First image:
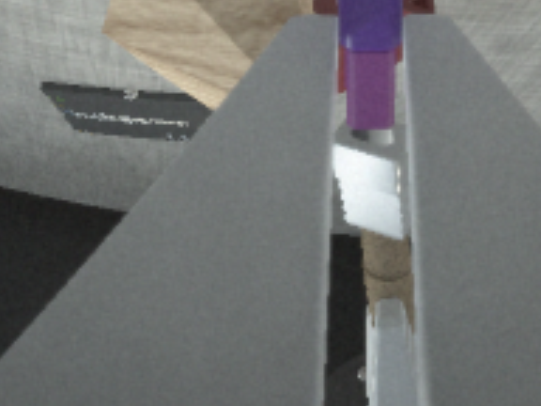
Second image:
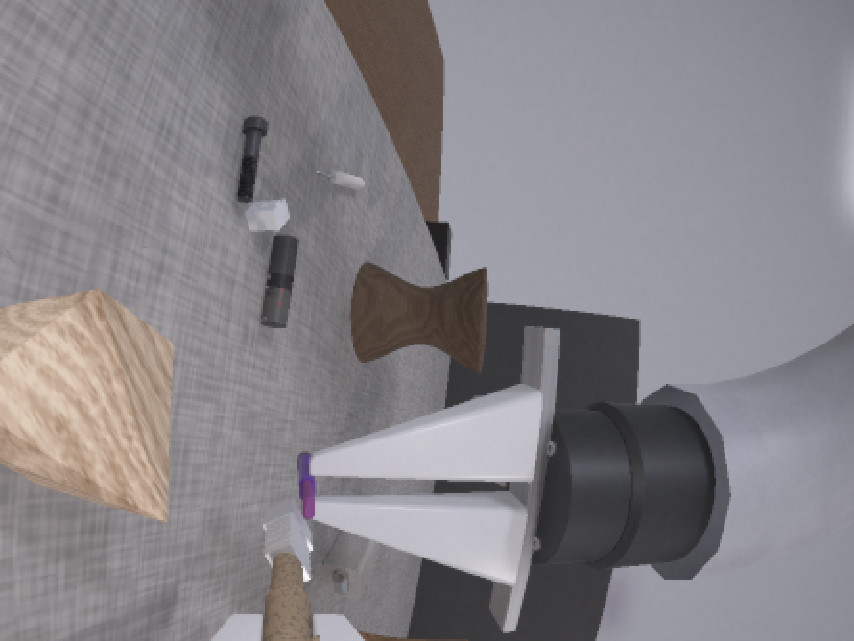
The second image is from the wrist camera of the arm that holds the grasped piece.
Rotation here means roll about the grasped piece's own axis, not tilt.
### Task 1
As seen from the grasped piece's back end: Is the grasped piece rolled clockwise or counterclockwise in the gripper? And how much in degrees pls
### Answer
counterclockwise, 27°
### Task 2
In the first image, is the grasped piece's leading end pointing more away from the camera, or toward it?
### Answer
toward
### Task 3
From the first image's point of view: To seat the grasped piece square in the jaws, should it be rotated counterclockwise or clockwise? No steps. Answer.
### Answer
counterclockwise
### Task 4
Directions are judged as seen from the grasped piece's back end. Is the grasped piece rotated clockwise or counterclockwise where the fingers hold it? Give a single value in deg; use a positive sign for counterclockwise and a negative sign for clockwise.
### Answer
27
